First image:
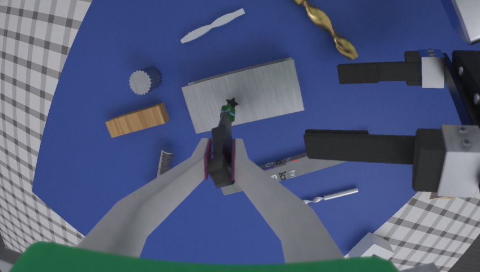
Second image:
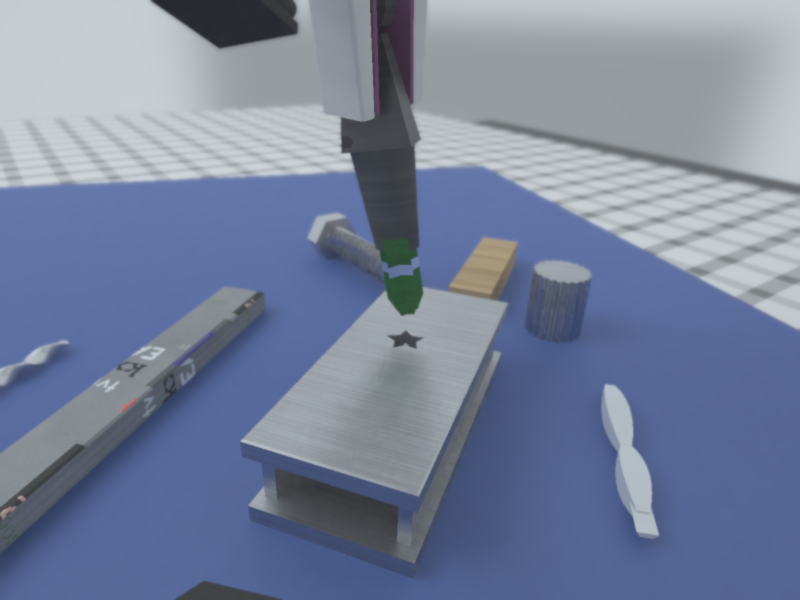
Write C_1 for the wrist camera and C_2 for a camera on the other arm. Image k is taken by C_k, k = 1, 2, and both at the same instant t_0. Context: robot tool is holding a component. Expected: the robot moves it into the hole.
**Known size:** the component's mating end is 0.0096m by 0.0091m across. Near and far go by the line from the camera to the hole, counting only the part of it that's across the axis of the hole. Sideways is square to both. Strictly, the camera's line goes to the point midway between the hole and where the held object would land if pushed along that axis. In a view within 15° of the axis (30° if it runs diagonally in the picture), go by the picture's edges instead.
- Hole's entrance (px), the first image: [231, 103]
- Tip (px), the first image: [228, 107]
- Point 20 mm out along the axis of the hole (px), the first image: [227, 111]
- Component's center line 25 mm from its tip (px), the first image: [226, 124]
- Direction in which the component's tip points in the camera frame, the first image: [0.02, -0.51, 0.86]
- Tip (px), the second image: [407, 311]
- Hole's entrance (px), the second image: [405, 339]
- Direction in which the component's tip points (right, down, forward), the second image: [0.15, 0.89, 0.43]
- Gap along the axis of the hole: 7.7 mm
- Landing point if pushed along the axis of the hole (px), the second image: [406, 336]
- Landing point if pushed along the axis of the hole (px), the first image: [229, 104]
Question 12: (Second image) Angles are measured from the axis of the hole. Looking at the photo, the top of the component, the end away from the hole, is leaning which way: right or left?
left
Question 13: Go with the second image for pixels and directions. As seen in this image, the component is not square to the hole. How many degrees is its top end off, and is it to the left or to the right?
10 degrees, to the left
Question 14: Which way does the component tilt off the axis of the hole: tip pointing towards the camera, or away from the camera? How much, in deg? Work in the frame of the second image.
1° towards
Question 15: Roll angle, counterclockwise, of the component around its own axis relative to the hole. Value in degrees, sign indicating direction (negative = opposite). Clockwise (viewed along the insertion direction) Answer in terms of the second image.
4
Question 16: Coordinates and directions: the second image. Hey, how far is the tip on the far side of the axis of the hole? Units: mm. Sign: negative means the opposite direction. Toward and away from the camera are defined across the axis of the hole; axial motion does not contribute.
1.4
